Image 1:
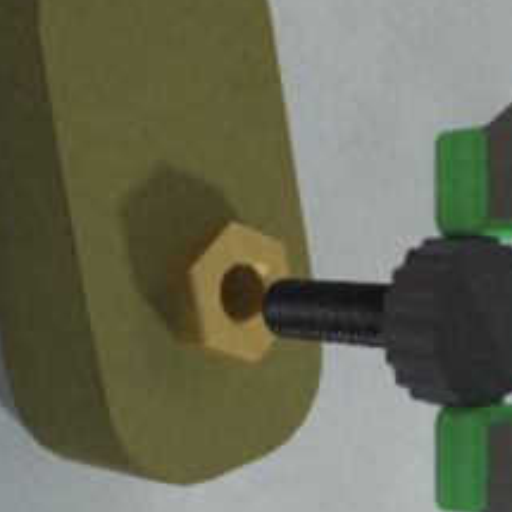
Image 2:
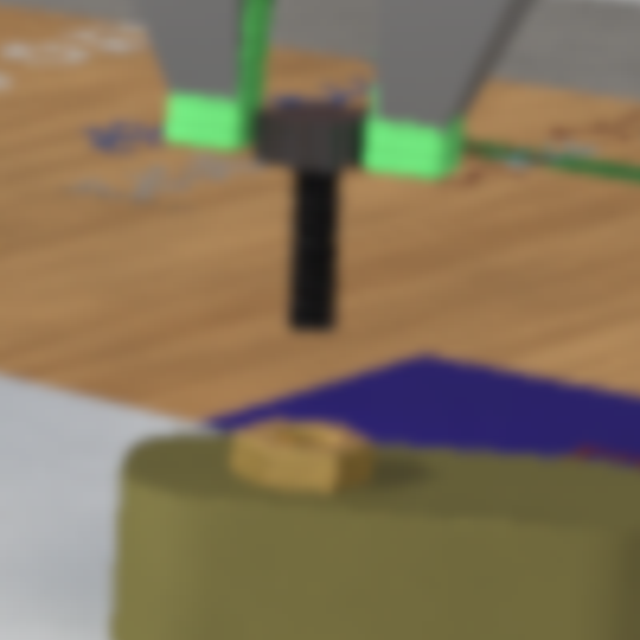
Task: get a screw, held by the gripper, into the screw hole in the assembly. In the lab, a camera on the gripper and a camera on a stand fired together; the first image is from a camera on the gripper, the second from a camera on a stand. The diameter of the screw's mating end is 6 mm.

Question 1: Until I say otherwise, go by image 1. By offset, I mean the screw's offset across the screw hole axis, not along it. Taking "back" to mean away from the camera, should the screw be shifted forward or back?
back
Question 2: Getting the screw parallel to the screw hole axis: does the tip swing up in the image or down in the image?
Down
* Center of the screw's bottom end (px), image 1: [283, 307]
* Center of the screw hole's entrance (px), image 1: [246, 292]
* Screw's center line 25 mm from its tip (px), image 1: [488, 324]
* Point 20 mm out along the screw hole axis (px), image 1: [384, 294]
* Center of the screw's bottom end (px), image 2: [311, 328]
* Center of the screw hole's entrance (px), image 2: [303, 435]
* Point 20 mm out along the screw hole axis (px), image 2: [315, 264]
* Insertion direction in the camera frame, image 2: [-0.02, 0.97, 0.24]
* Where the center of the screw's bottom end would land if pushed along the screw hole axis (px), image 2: [304, 424]
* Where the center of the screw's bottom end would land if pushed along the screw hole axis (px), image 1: [210, 305]
